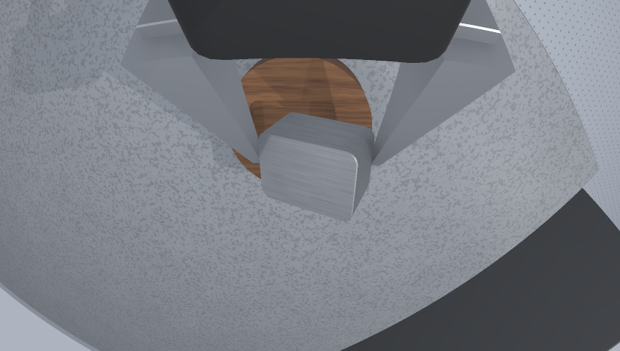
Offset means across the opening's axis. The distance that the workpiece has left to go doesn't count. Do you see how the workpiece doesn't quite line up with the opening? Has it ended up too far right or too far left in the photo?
It's ended up too far right.
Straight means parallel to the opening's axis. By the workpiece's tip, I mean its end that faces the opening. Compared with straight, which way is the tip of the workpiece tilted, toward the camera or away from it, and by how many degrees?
Toward the camera, 3°
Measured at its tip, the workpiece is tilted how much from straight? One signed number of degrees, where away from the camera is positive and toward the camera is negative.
-3°
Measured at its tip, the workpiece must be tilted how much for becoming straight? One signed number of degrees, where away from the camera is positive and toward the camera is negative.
+3°
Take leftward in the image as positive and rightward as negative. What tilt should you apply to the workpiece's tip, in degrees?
24°
